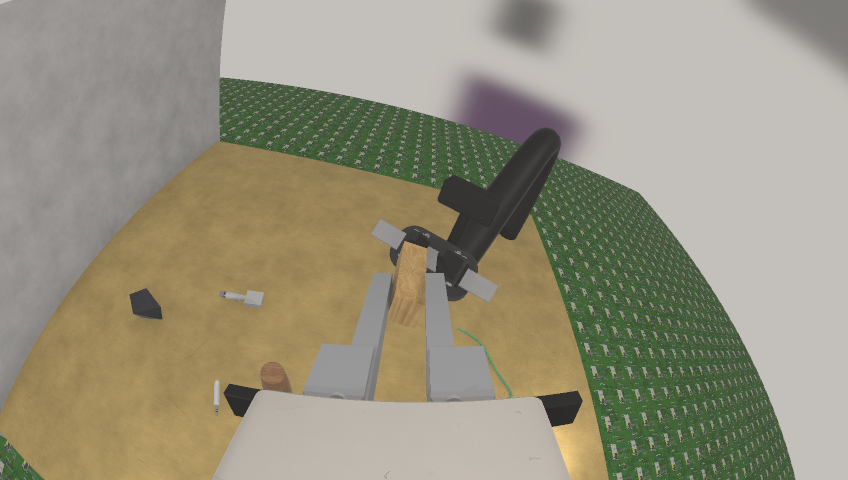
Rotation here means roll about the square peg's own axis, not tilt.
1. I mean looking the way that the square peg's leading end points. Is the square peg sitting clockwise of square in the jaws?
Yes

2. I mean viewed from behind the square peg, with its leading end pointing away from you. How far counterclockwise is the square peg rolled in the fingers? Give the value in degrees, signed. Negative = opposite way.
-19.8
